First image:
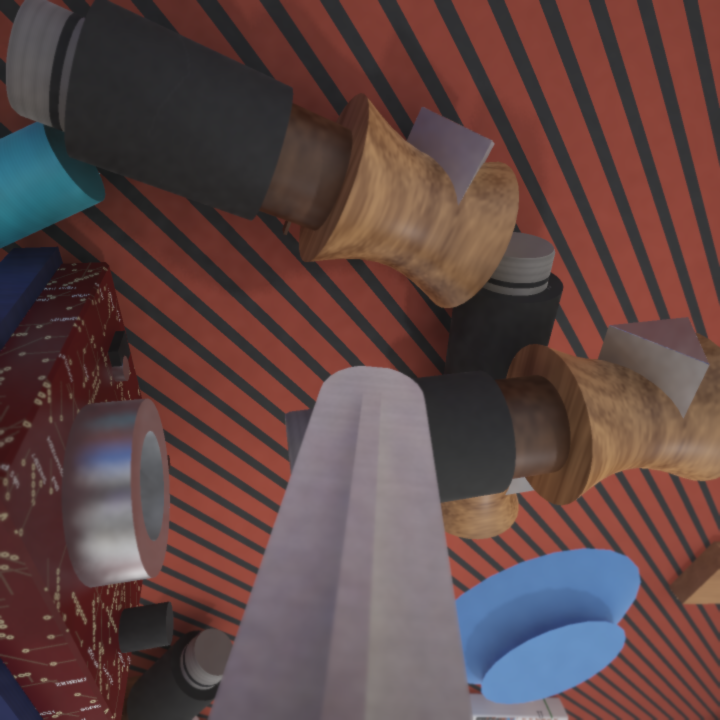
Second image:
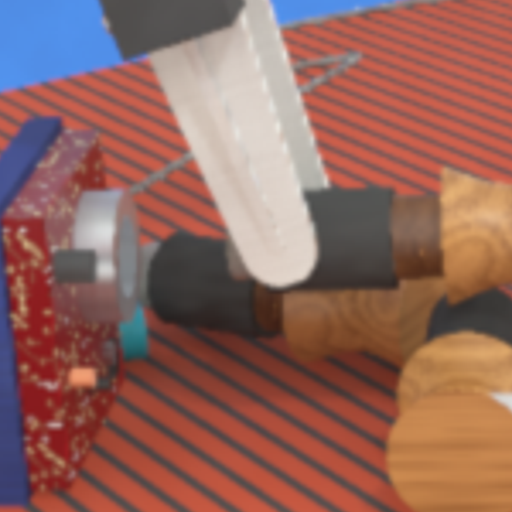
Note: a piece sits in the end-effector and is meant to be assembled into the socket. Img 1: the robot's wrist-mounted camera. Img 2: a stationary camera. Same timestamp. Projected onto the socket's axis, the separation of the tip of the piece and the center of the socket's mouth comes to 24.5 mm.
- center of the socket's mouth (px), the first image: [153, 484]
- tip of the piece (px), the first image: [289, 458]
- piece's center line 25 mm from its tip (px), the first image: [420, 440]
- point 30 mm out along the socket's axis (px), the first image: [318, 464]
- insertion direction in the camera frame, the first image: [-0.98, 0.08, -0.20]
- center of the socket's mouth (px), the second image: [127, 256]
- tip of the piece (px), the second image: [231, 243]
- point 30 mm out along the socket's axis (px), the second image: [252, 253]
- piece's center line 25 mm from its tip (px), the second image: [337, 239]
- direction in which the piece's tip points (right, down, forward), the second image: [-0.98, 0.05, 0.19]
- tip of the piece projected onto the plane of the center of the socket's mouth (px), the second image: [130, 245]
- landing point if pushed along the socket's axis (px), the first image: [148, 474]
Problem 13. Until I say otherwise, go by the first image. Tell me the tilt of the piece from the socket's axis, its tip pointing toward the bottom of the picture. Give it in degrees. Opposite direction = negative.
+1.2
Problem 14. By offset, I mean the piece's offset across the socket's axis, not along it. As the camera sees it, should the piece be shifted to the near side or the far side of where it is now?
the far side
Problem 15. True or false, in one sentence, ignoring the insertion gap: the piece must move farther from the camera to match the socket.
True, it must move farther from the camera.
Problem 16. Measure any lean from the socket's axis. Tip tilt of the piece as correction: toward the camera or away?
As correction, the tip should be tilted 1.5° toward the camera.
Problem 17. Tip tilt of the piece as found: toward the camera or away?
As found, the tip is tilted 1.5° away from the camera.
